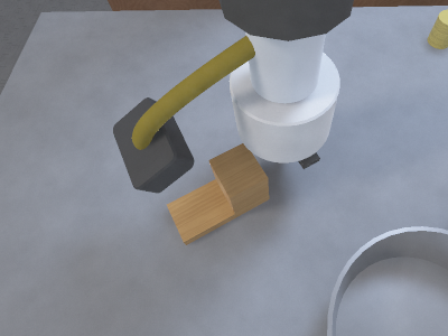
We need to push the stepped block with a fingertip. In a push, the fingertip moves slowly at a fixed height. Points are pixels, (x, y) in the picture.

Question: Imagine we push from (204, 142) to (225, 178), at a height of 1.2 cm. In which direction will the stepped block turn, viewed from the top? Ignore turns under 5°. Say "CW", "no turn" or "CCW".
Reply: no turn
